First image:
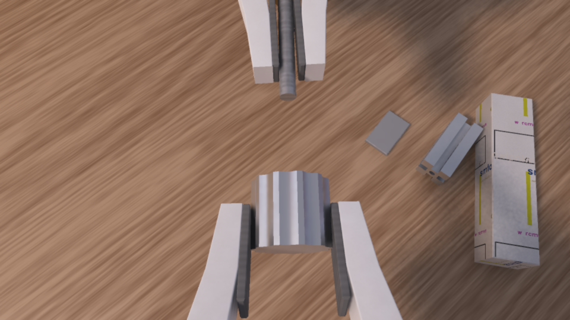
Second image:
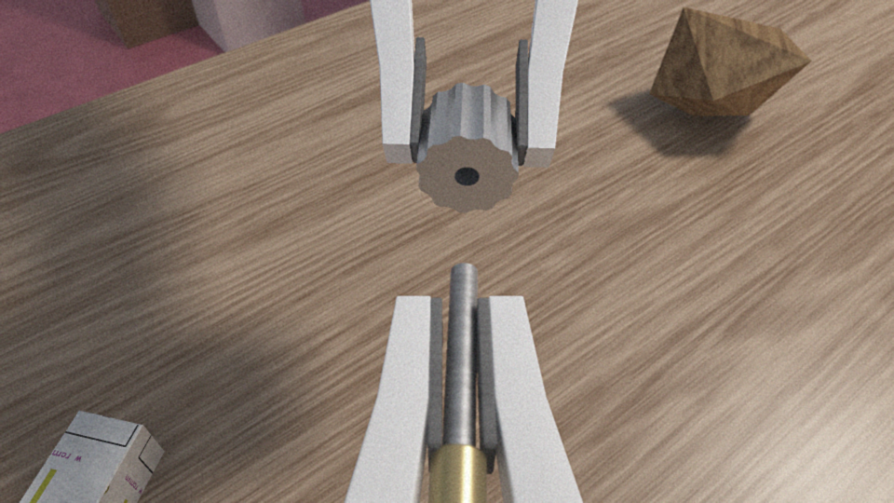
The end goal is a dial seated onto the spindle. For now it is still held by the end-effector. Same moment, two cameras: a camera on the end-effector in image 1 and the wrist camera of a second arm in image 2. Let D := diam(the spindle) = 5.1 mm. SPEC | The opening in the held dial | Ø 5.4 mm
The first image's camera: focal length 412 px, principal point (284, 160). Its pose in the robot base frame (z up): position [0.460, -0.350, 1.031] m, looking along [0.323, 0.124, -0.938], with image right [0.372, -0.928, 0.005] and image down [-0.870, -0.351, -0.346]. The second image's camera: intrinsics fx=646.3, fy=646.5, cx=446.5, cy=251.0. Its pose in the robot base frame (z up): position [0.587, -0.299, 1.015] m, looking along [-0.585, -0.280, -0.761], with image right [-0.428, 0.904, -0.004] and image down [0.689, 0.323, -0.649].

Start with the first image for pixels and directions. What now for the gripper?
It's lined up and straight, so slide it straight on.
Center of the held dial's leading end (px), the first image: (290, 182)
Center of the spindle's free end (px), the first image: (287, 97)
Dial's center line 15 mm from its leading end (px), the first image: (291, 235)
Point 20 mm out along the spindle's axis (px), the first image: (289, 159)
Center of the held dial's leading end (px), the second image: (466, 176)
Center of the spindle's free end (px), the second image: (464, 271)
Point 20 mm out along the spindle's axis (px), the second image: (466, 198)
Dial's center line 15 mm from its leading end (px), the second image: (468, 133)
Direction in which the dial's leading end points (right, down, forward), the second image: [-0.04, 0.74, -0.67]
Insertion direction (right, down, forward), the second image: [-0.04, 0.74, -0.67]
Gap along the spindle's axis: 26.8 mm
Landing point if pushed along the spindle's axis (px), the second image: (464, 272)
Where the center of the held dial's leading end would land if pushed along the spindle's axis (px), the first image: (287, 97)
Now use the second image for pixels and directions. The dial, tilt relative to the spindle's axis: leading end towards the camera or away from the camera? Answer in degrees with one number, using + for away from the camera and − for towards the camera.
0.0
